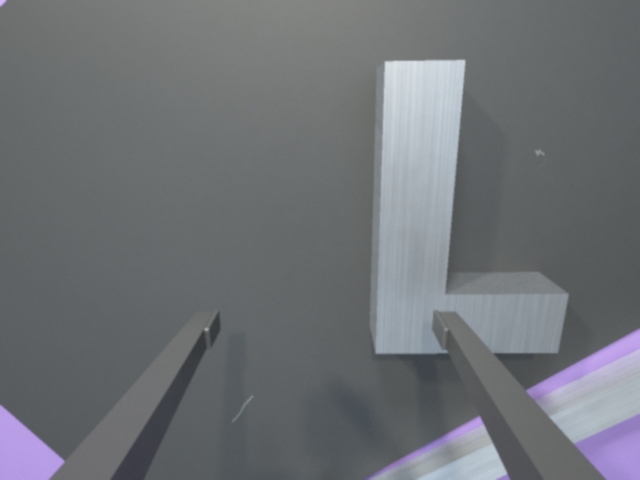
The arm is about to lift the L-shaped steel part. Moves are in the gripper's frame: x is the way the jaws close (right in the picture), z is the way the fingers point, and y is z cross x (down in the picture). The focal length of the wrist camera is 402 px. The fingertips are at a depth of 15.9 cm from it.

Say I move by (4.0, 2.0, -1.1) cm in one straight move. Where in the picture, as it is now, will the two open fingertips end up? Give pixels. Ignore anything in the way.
(319, 378) and (540, 379)

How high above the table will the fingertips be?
5.7 cm

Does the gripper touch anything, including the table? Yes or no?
No
